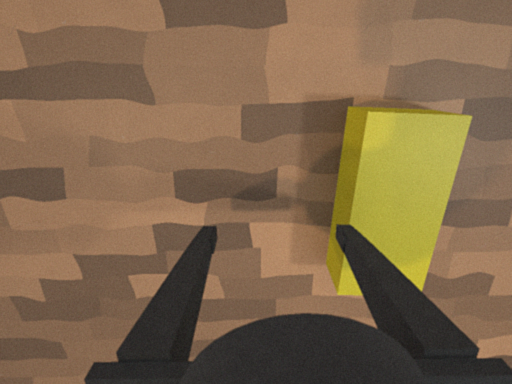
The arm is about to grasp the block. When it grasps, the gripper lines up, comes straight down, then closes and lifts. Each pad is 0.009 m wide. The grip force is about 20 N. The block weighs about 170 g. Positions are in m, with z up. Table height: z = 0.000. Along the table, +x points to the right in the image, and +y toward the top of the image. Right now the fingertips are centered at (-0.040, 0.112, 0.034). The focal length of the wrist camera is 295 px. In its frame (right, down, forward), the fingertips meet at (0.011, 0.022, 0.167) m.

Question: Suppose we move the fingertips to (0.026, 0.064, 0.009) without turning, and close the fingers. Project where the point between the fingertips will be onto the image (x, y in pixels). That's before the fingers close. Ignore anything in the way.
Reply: (366, 274)

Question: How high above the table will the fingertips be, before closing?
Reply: 0.009 m

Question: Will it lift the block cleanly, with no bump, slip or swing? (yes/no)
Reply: yes
